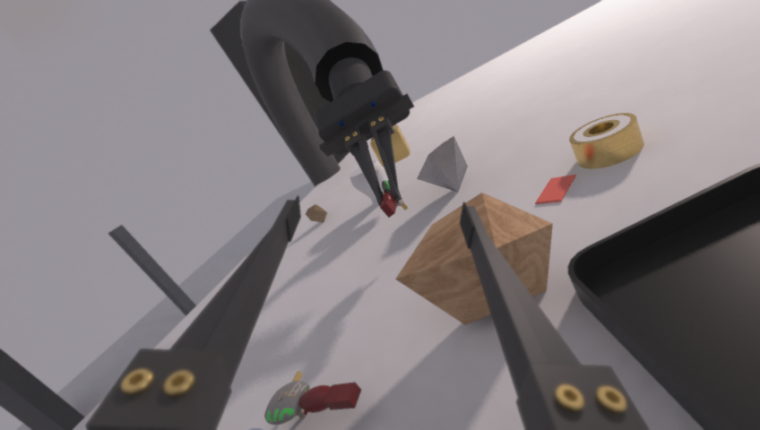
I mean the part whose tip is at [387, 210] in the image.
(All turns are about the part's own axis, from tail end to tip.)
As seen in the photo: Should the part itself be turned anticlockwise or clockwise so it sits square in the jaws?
clockwise
